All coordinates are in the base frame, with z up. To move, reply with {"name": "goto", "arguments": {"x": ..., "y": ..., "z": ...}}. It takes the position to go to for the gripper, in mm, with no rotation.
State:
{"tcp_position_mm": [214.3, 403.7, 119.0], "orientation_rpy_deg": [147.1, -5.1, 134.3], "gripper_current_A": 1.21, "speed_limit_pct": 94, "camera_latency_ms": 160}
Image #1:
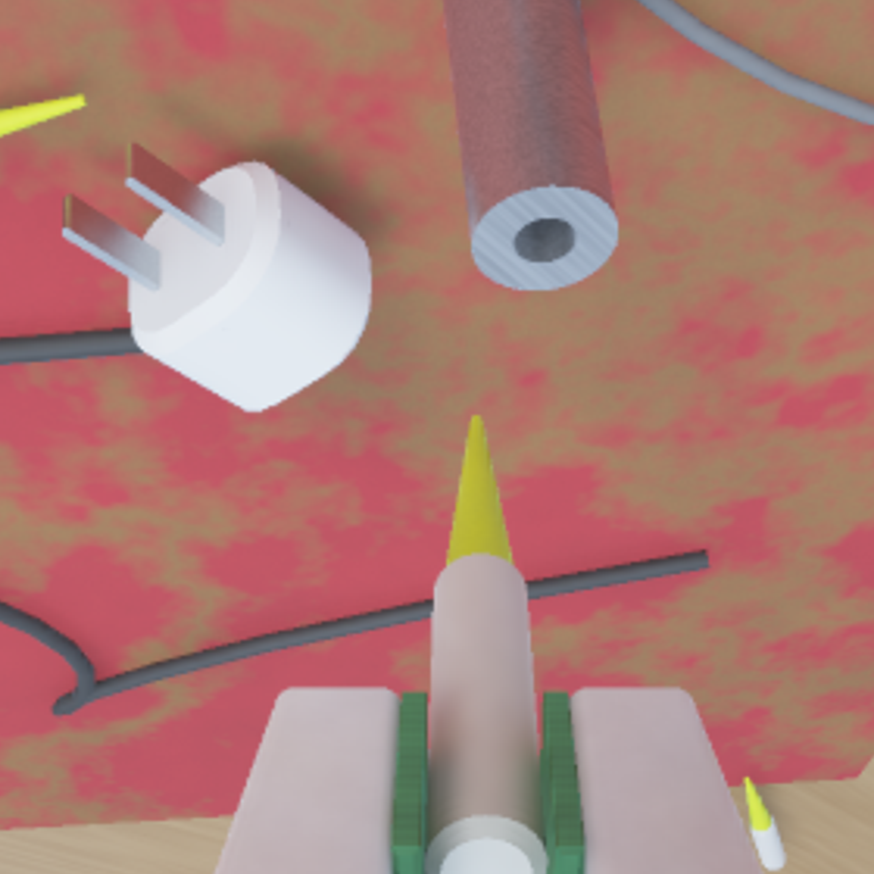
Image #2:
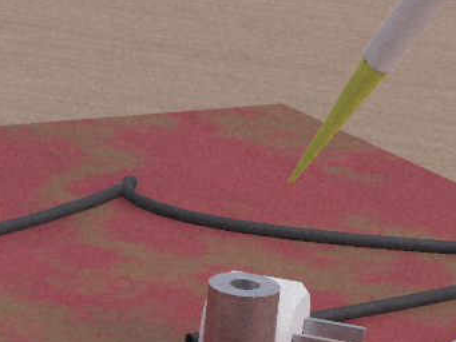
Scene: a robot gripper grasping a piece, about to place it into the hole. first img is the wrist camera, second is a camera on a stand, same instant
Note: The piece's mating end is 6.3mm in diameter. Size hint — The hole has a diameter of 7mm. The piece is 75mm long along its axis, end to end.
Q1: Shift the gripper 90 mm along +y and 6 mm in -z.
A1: {"name": "goto", "arguments": {"x": 214.3, "y": 493.7, "z": 113.0}}

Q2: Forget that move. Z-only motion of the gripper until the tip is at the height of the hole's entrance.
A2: {"name": "goto", "arguments": {"x": 214.3, "y": 403.7, "z": 95.6}}
